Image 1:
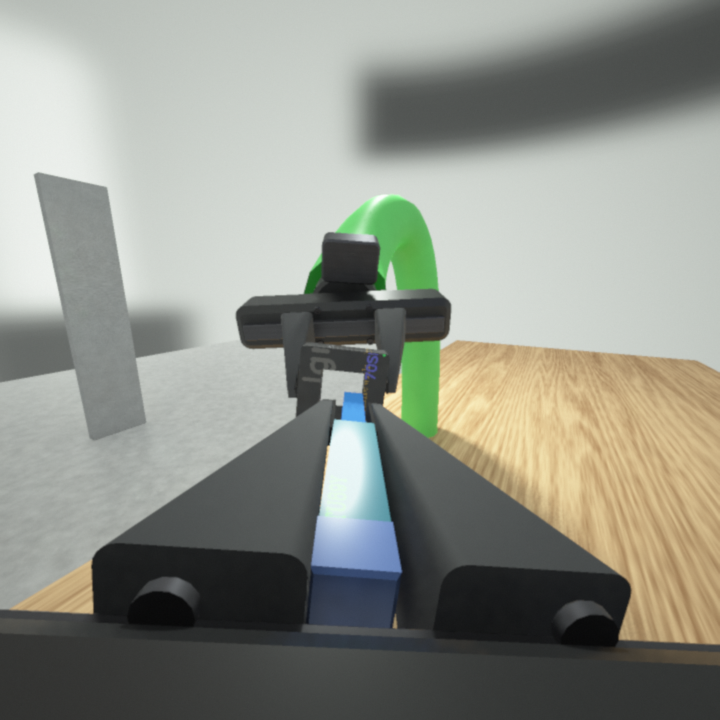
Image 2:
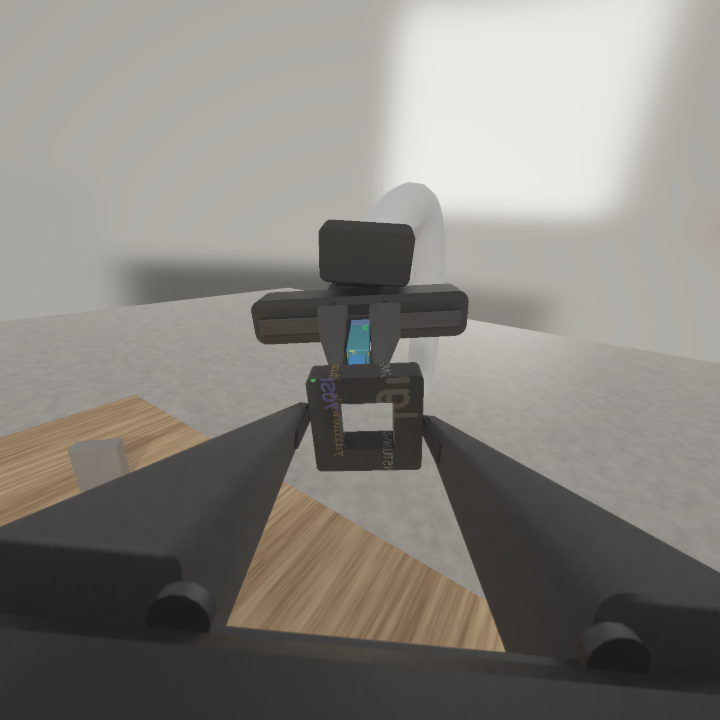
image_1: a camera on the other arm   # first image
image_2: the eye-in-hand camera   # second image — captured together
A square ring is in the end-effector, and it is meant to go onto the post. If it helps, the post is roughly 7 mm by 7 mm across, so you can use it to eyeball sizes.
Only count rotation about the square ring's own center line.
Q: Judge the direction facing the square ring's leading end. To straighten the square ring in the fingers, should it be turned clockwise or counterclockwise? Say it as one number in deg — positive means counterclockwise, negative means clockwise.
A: 9
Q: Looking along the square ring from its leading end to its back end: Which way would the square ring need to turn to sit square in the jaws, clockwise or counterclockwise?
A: counterclockwise
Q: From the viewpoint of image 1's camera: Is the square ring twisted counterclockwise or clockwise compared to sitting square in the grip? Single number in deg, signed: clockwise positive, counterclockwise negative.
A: 9
